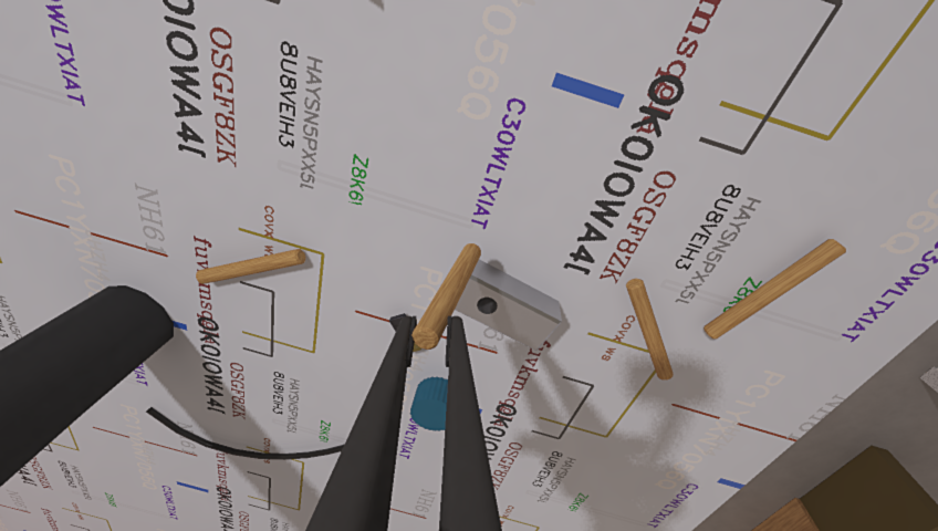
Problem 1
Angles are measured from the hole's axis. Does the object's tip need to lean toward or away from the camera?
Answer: It needs to lean toward the camera.

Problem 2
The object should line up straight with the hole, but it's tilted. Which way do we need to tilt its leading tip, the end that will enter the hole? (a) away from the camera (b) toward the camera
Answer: b

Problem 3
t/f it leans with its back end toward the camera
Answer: true

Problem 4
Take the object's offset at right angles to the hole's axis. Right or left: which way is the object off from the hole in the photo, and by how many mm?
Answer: Left, 14 mm

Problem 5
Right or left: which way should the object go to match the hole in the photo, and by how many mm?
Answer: Right, 14 mm

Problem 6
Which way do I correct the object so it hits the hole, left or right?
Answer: right

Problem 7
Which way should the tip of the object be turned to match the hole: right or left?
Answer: Left

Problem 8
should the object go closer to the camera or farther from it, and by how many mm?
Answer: farther from the camera, 37 mm

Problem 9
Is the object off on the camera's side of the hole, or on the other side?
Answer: the camera's side

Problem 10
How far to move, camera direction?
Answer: 37 mm away from the camera.
